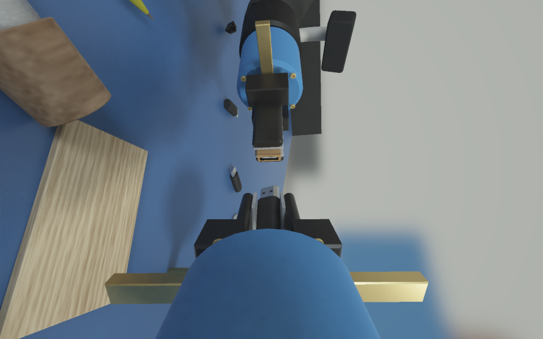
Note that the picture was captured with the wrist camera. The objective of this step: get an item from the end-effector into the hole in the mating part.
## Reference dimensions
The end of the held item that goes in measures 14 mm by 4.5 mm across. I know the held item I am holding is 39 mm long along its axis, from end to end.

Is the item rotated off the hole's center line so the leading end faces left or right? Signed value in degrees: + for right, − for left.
+1

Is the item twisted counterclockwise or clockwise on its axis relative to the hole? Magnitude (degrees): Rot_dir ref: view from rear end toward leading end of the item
counterclockwise, 27°

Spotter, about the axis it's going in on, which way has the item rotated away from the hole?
Counterclockwise

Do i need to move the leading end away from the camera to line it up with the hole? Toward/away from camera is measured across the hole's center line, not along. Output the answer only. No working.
no

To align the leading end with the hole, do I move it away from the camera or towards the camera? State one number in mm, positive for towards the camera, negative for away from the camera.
+4.6
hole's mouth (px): [269, 158]
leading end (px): [269, 188]
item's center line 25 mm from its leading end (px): [268, 222]
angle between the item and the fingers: 40°
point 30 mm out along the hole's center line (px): [268, 195]
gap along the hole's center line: 22.5 mm
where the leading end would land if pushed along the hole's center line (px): [269, 161]
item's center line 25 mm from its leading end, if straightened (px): [268, 222]
